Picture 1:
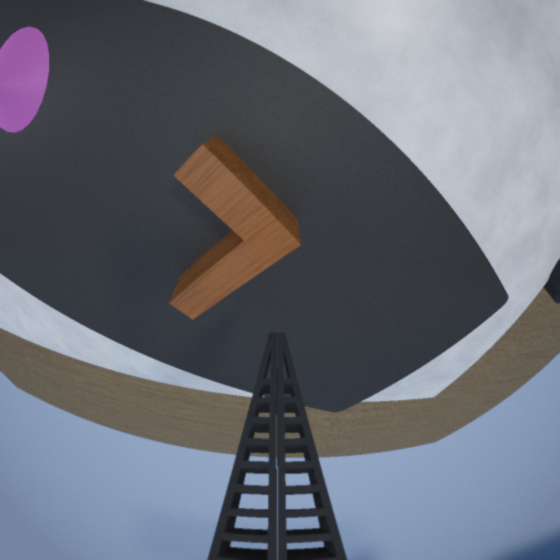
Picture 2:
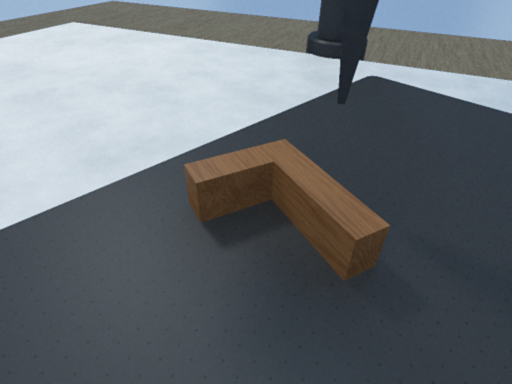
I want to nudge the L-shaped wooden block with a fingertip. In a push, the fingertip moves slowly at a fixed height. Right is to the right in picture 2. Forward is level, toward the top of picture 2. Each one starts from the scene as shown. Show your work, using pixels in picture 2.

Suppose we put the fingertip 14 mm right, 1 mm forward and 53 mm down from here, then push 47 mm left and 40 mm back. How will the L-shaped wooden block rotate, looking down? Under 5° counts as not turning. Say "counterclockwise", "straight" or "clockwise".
Center of mass: (281, 193)
Path: (347, 178) to (280, 218)
Looking along the push, its line passes 12 mm left of the center of mass.
Pushing on the left turns it clockwise.
Answer: clockwise

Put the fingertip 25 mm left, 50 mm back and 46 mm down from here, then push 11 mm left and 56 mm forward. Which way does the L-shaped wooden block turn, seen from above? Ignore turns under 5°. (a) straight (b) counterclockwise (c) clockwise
Center of mass: (281, 193)
Path: (297, 222) to (272, 163)
Looking along the push, its line passes 1 mm right of the center of mass.
That leaves almost no lever to turn it.
Answer: a
